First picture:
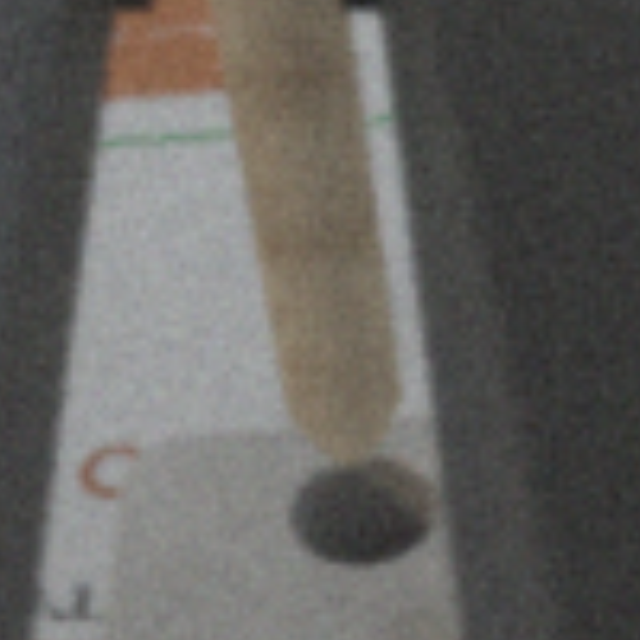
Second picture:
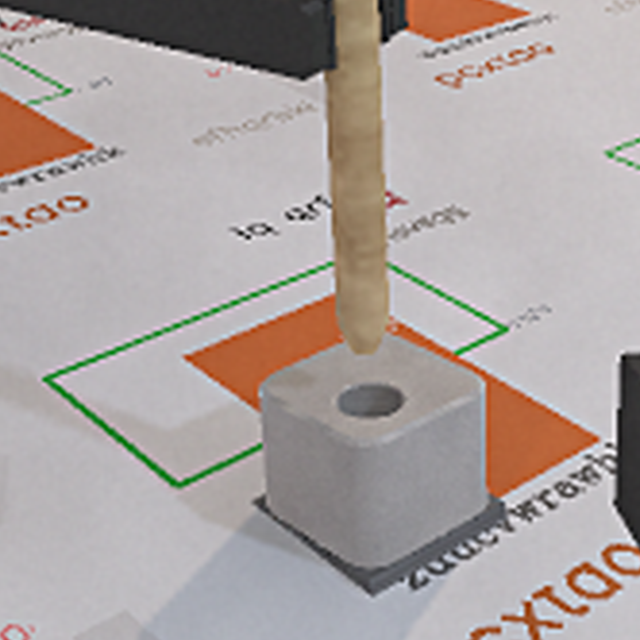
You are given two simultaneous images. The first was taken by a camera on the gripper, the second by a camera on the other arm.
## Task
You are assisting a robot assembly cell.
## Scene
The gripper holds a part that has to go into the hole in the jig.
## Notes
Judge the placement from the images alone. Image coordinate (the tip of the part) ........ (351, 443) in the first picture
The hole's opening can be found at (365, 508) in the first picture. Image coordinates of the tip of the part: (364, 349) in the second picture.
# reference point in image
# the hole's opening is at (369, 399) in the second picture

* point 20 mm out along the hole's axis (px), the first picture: (341, 361)
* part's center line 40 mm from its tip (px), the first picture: (294, 90)
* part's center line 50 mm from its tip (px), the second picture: (353, 102)
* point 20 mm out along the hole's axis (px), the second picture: (365, 306)
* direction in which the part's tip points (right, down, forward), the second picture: [0.06, 0.94, 0.34]
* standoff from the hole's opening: 11 mm
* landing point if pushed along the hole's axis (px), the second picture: (366, 397)
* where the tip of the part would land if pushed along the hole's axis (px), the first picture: (363, 517)

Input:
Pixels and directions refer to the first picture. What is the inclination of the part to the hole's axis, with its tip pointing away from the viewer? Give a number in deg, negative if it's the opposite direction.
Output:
0

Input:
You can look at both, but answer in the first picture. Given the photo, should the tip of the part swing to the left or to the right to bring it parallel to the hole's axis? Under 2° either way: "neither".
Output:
neither

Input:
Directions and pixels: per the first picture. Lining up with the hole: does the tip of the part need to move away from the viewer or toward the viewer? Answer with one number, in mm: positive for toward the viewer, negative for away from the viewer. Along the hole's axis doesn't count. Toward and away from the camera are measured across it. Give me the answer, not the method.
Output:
-1

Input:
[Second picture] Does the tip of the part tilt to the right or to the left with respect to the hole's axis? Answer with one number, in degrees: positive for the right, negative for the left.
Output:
0
